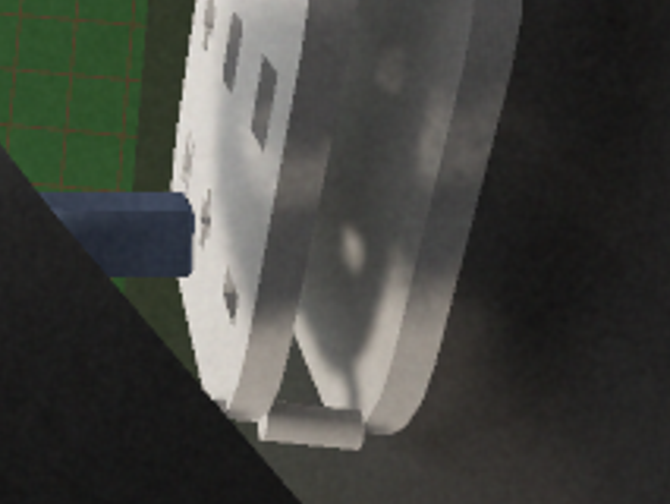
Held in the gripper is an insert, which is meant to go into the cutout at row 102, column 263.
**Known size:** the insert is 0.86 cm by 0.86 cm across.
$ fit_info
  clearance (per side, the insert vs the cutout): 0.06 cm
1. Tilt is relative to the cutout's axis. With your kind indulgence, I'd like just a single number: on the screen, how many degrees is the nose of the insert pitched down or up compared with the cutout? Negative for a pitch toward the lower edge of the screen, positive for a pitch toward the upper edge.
+5°

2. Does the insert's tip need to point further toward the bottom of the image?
Yes

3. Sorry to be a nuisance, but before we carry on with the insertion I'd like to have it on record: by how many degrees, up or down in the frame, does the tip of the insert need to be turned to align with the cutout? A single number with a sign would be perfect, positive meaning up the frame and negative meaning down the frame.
-5°

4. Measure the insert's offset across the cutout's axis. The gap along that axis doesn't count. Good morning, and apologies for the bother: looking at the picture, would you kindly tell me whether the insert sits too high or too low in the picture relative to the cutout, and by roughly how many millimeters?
Too low, by 17 mm

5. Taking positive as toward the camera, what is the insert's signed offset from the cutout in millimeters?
-5 mm

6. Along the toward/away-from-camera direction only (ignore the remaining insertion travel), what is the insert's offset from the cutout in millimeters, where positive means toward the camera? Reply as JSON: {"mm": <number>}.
{"mm": -5}

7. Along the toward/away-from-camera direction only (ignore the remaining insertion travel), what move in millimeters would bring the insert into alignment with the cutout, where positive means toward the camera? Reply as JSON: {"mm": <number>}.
{"mm": 5}
